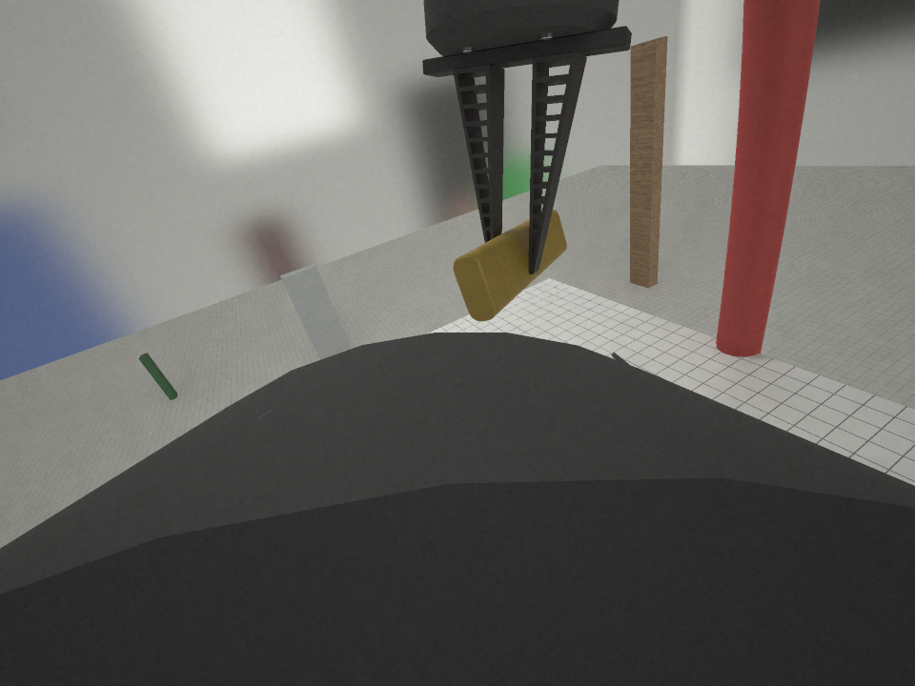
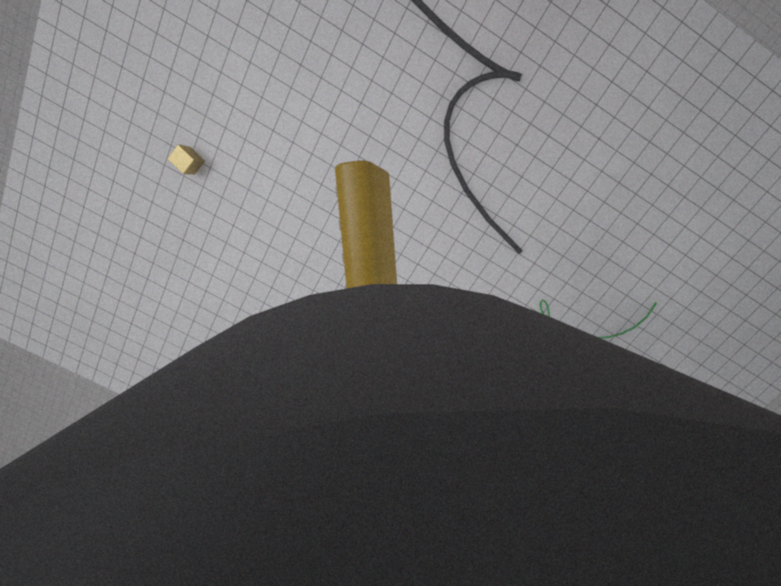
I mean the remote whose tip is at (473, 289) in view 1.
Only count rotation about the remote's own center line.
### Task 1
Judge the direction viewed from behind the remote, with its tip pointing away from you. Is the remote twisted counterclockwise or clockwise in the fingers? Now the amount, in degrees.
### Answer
clockwise, 19.7 degrees
